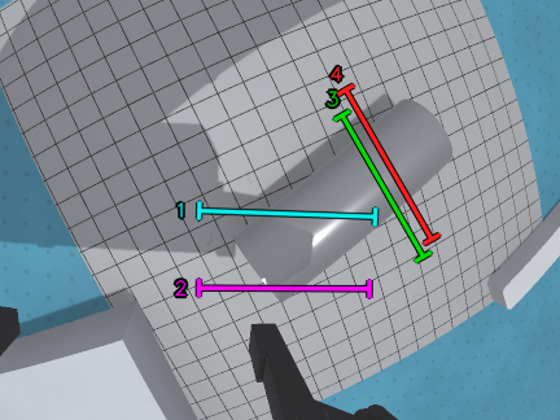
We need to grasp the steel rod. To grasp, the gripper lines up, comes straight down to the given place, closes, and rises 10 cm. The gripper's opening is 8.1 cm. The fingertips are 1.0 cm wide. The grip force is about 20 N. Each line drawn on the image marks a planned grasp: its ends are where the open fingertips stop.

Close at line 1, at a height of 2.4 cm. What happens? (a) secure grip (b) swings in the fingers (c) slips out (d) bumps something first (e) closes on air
d
